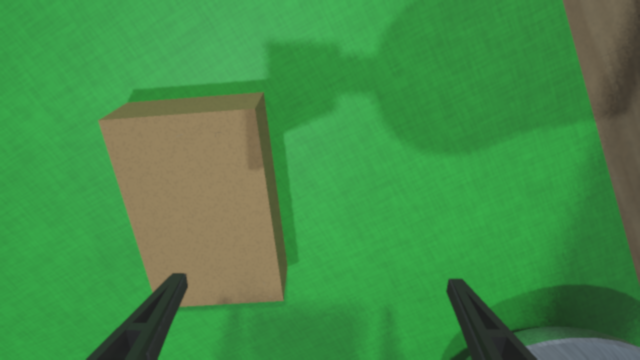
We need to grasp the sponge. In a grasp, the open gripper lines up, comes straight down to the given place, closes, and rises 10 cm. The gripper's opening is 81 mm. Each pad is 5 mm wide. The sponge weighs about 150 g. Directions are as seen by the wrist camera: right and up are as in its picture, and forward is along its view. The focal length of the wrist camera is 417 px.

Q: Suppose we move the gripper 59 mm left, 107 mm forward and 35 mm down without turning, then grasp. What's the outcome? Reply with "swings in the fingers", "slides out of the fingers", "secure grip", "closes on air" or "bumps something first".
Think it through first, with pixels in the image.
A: Open fingertips: (144, 295) and (286, 298)
Their height above the table: 9 mm
Way in: clear.
Between the pads: nothing. They close 6 mm to the side of it.
Answer: closes on air

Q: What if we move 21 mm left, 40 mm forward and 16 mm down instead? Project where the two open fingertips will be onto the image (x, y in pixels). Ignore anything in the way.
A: (166, 296) and (365, 299)

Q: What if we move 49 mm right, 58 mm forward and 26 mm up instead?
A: (336, 191) and (516, 194)

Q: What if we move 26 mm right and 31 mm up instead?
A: (271, 179) and (530, 184)

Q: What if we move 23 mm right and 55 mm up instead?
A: (262, 103) and (522, 108)

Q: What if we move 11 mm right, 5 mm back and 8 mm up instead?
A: (217, 256) and (488, 261)

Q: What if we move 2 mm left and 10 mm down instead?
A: (181, 313) and (441, 318)

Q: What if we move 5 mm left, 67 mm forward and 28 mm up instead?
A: (221, 187) and (392, 190)
